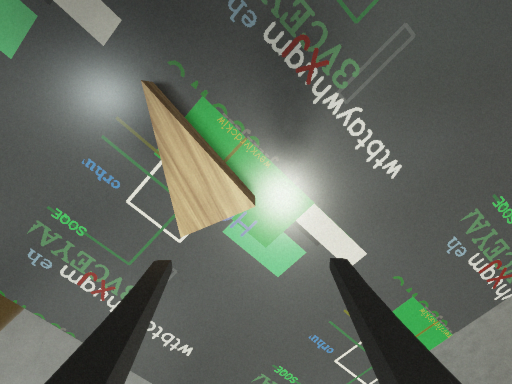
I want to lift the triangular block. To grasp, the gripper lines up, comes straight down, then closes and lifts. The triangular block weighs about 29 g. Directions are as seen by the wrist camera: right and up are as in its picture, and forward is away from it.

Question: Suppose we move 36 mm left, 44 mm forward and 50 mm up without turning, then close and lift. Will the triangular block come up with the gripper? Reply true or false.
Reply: false

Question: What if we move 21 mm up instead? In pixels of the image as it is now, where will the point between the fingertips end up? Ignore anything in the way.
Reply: (251, 213)

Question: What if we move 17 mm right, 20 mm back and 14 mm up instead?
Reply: (297, 238)
